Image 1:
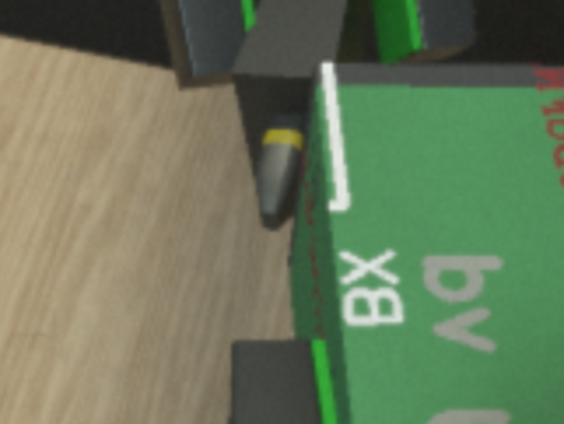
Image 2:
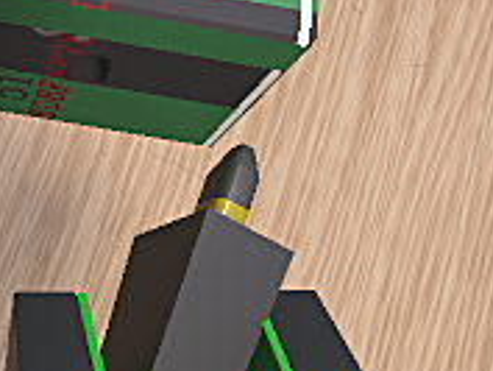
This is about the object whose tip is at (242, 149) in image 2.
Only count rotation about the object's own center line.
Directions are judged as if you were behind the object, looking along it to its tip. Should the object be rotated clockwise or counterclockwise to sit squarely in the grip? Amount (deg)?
Counterclockwise, 12 degrees
